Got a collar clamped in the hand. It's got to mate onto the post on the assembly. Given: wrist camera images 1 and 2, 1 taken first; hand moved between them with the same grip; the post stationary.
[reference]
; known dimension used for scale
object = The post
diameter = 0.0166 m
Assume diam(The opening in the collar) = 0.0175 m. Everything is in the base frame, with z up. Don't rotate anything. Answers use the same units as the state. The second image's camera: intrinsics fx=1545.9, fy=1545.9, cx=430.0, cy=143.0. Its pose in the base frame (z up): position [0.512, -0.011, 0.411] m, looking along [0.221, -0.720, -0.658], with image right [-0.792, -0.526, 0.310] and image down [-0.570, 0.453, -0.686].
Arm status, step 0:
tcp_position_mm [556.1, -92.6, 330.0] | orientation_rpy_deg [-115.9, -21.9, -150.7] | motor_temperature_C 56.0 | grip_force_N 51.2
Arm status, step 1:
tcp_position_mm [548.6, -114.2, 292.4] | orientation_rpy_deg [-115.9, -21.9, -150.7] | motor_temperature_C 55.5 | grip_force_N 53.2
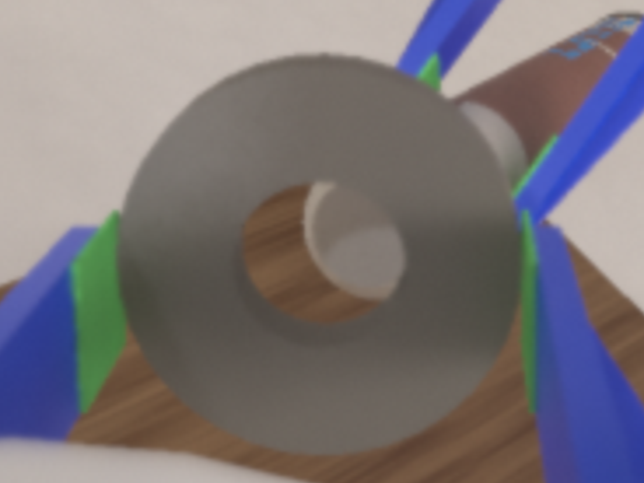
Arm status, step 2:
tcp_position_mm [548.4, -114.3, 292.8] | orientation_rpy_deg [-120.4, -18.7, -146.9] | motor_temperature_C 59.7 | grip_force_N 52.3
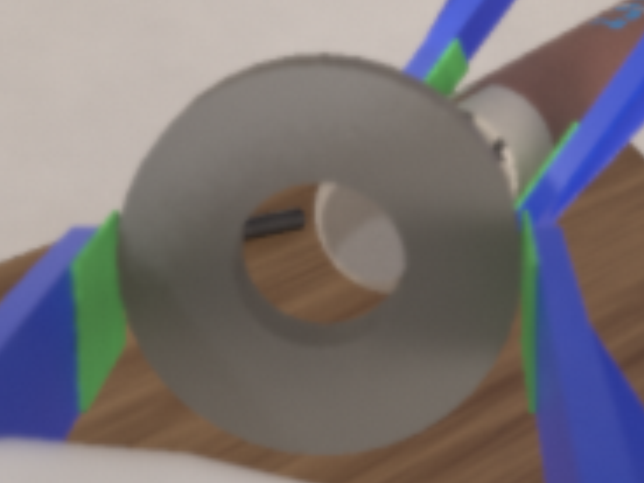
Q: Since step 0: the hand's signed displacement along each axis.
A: [-7.7, -21.7, -37.2]

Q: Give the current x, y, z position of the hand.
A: [548.4, -114.3, 292.8]
